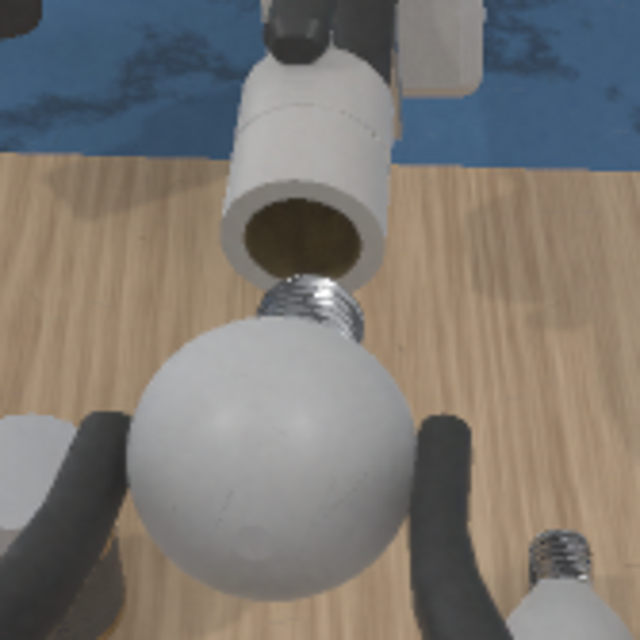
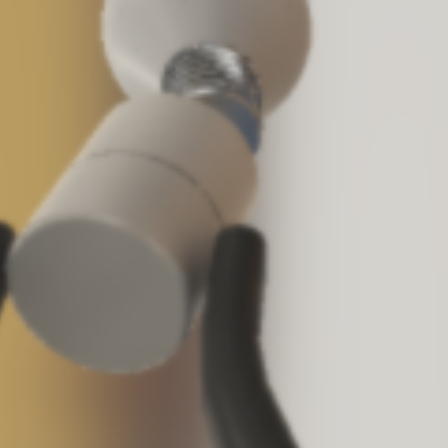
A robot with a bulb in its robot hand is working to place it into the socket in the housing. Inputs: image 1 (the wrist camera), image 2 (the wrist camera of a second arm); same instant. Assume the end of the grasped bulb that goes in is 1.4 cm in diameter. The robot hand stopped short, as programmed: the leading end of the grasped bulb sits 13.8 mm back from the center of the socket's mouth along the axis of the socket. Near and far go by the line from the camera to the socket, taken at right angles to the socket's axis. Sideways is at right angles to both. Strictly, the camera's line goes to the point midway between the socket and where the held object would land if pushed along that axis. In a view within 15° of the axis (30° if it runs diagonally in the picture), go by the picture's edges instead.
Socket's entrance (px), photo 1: (303,242)
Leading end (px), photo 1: (311,321)
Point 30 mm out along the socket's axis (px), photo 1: (283,412)
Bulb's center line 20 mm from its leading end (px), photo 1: (290,402)
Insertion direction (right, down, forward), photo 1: [-0.04, -0.78, 0.63]
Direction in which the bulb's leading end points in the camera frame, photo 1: [-0.02, -0.56, 0.83]
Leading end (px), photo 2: (212,134)
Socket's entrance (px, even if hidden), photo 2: (175,170)
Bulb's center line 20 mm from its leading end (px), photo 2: (209,66)
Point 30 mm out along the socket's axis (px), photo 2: (238,68)
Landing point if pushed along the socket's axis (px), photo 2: (182,185)
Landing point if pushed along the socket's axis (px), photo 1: (319,246)
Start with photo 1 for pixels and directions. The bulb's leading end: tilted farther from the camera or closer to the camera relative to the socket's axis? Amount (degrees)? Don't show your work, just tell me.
16.6° farther
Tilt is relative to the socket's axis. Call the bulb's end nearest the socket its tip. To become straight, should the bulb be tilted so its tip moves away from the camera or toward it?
It should be tilted so its tip moves toward the camera.
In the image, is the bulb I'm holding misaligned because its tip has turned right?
Yes
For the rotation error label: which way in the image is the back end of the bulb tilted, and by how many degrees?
Left, 4.3°
